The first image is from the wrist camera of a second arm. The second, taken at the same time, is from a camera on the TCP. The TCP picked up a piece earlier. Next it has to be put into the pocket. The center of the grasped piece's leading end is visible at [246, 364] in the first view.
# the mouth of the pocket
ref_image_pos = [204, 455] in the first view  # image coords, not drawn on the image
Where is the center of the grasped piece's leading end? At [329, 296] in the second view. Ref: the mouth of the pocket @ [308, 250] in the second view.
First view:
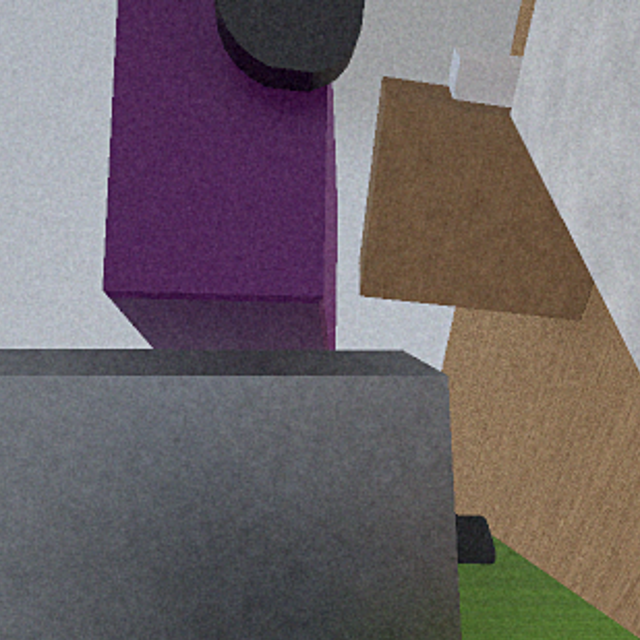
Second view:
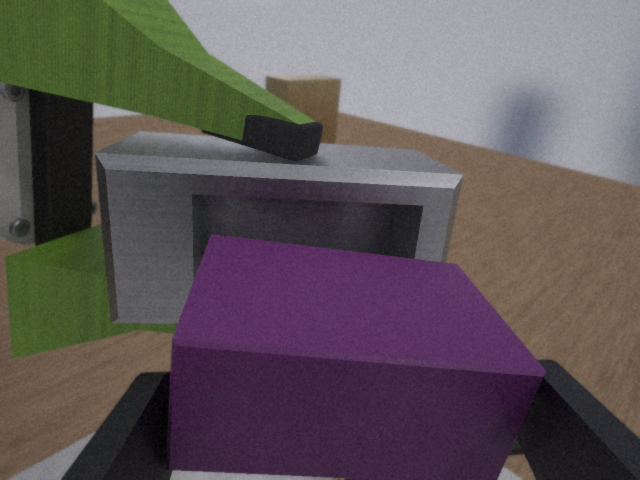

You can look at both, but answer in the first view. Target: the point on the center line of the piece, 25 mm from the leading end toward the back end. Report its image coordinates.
[252, 155]

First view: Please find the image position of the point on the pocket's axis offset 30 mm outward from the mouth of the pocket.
[202, 192]

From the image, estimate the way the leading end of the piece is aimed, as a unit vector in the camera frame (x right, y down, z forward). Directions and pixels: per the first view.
[-0.01, 0.99, -0.12]

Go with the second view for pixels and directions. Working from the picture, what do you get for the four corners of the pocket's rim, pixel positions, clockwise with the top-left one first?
[192, 194], [423, 205], [407, 298], [193, 293]

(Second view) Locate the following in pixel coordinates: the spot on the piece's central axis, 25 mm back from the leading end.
[349, 397]

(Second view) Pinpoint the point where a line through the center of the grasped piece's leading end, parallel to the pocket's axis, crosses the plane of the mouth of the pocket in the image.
[321, 270]

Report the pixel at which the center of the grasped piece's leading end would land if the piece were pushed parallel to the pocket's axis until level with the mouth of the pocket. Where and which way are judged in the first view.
[247, 460]

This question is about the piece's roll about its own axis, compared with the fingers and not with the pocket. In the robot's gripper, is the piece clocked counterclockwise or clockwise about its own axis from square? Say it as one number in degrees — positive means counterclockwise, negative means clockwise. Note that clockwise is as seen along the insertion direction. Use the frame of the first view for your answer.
-11

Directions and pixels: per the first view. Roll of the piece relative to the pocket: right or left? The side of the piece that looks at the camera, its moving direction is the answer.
left

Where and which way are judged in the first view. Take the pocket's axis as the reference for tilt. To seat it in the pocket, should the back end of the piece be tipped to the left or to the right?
left

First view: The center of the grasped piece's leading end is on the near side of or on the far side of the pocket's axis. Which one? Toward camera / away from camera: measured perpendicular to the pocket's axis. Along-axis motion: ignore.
far side

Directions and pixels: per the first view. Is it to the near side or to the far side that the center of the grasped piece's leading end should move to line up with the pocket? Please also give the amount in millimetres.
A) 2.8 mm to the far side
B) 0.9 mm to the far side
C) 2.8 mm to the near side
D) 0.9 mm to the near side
C

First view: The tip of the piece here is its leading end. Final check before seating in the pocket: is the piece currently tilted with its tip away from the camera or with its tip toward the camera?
It is tilted with its tip 2° away from the camera.

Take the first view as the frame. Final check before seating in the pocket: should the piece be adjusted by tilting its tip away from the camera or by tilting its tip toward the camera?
It should be adjusted by tilting its tip 2° toward the camera.

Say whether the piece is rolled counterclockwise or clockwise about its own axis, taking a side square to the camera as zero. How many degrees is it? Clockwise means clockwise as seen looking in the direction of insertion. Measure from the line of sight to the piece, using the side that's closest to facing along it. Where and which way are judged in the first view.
clockwise, 8°

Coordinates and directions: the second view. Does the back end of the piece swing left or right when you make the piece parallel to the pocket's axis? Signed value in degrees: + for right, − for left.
2
